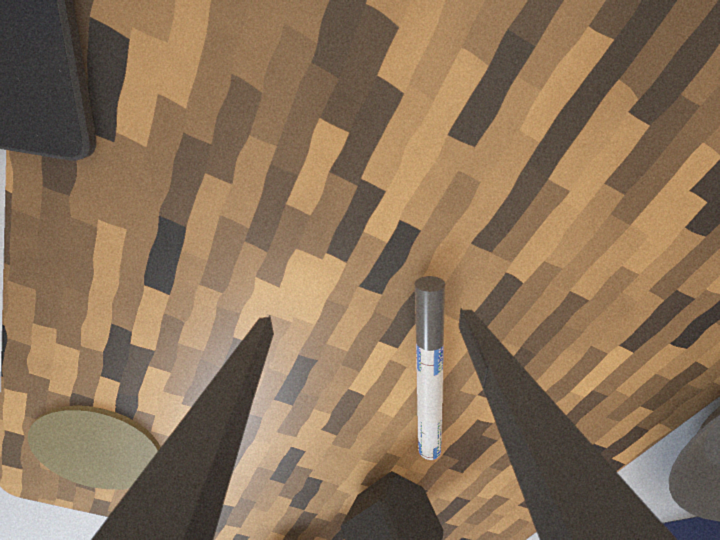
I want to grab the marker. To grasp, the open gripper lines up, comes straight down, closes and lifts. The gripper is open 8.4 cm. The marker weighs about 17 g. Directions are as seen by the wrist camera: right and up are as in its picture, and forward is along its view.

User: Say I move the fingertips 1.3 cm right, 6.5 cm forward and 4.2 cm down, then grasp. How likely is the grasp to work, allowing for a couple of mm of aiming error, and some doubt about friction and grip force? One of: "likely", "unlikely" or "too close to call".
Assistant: likely
